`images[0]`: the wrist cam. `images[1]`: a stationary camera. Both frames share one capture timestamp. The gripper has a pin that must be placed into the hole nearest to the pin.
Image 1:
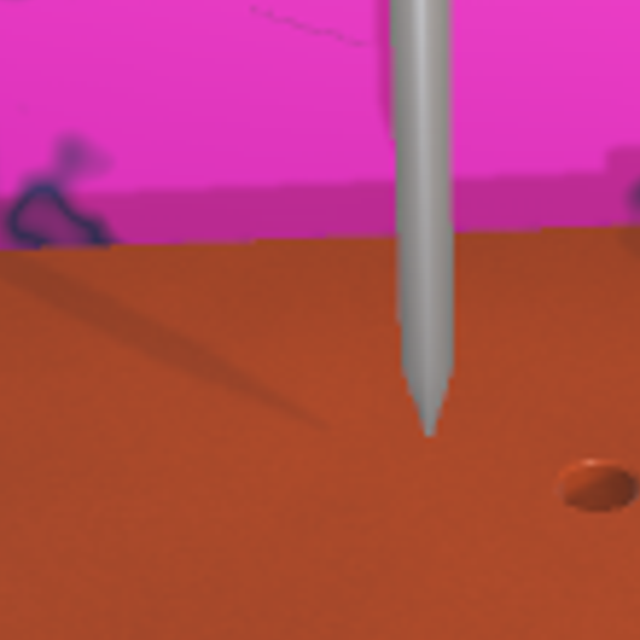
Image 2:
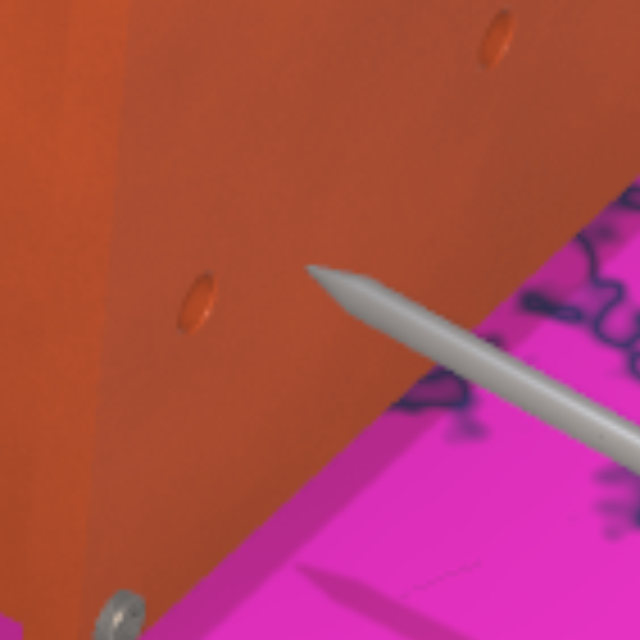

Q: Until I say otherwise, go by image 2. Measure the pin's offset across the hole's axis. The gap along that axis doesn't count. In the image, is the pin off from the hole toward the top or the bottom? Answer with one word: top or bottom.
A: top
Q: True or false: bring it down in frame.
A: True
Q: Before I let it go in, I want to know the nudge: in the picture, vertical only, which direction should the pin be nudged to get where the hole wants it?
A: Down
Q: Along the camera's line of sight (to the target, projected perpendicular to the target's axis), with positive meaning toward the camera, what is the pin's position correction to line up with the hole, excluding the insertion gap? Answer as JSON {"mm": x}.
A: {"mm": 10}
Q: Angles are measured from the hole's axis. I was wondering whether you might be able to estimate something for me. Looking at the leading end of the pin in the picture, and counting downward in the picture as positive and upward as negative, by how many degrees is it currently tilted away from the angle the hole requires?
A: -4°
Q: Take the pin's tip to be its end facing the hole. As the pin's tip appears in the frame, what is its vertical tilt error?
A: Tip tilted up
